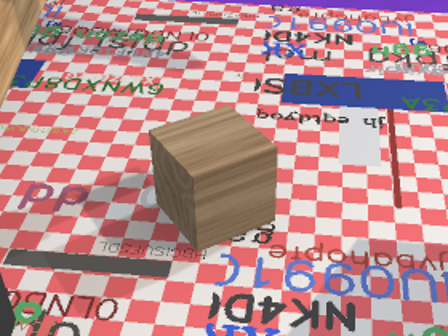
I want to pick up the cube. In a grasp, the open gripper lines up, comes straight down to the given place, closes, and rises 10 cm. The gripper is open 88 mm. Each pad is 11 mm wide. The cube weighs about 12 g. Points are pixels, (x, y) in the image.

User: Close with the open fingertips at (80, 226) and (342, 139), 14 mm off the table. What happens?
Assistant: It's held firmly, and lifts cleanly.
